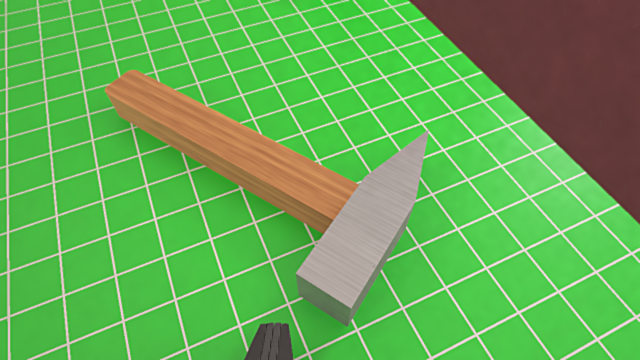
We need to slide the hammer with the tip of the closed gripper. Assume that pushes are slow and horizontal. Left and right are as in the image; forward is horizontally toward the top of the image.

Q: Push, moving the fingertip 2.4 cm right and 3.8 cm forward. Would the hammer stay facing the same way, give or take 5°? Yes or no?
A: Yes
